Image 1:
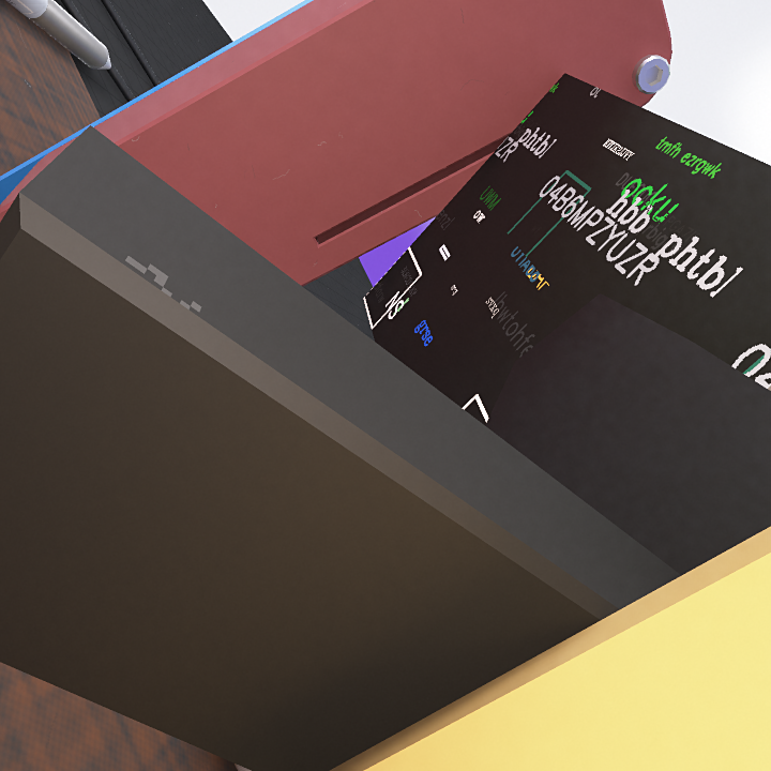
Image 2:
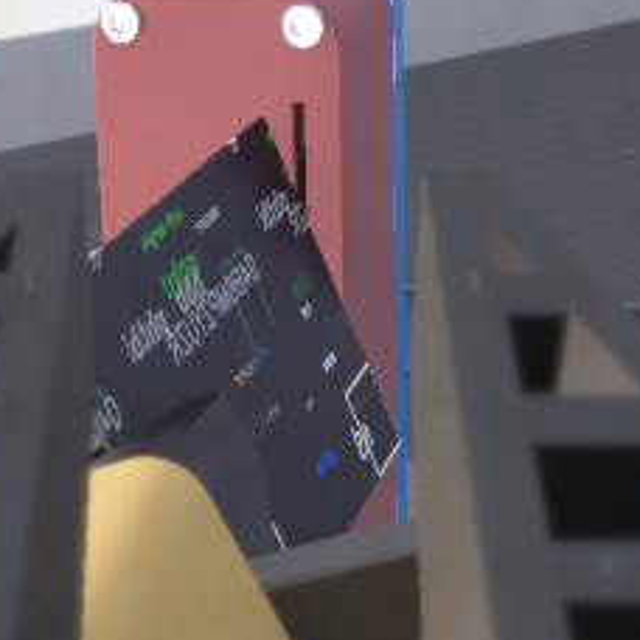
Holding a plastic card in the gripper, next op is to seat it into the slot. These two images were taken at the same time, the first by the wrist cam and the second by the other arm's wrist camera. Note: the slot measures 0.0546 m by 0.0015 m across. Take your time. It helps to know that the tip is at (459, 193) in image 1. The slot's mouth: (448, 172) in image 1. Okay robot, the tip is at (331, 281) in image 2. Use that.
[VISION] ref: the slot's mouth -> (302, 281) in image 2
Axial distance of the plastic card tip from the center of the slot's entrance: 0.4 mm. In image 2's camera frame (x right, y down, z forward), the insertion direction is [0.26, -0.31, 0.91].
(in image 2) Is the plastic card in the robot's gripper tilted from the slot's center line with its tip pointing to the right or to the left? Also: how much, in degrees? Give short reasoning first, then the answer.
Tip at (331, 281)
50 mm back along its center line: (232, 400)
If it were straight, that would be at (242, 401)
The difference has a component of 9.5 px to the left
At about 7.55 px/mm, that's 9.5 / 7.55 = 1.3 mm
Its rear end leans asin(1.3 / 50) = 1° that way, so its tip points to the right
Answer: 1 deg right
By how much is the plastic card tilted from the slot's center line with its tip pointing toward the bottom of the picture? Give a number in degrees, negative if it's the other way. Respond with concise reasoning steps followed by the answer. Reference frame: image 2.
Tip at (331, 281)
50 mm back along its center line: (232, 400)
If it were straight, that would be at (242, 401)
The difference has a component of 0.1 px toward the bottom of the picture
At about 7.28 px/mm, that's 0.1 / 7.28 = 0.0 mm
Its rear end leans asin(0.0 / 50) = 0° that way
Answer: 0
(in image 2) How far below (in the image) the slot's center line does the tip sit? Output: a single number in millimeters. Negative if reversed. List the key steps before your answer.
Tip at (331, 281), slot at (302, 281)
Gap along the axis ≈ 0.4 mm
Pushed straight in, it lands at (331, 280)
Its miss has a component of 2.6 px toward the top of the picture
Scale that way ≈ 6.31 px/mm
Offset = 2.6 / 6.31 = 0.4 mm
Answer: -0.4
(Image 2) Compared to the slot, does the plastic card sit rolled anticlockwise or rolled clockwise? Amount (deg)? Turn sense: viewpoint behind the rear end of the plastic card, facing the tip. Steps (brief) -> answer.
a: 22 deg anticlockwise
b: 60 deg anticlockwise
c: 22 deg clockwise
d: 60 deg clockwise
Across its tip, its midline runs from (265, 124) to (395, 433)
Matched to the slot, that would run from (327, 114) to (334, 440)
So it's rolled about 22° anticlockwise
Answer: a
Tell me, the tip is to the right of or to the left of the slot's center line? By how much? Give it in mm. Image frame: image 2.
4.5 mm right
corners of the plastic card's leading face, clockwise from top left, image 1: (558, 79), (562, 82), (371, 295), (367, 292)
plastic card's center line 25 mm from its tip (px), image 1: (494, 239)
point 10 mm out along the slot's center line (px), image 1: (460, 188)
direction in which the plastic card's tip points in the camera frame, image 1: [-0.13, -0.51, 0.85]
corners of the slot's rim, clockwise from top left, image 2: (293, 108), (303, 109), (311, 444), (302, 443)
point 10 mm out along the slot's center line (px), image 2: (286, 301)
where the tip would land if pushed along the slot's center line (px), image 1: (459, 192)
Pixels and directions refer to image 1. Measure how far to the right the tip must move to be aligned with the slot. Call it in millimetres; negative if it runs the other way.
-2.2
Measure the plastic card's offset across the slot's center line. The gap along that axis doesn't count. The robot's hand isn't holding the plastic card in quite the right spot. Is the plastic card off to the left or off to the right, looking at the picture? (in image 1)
It's off to the right.
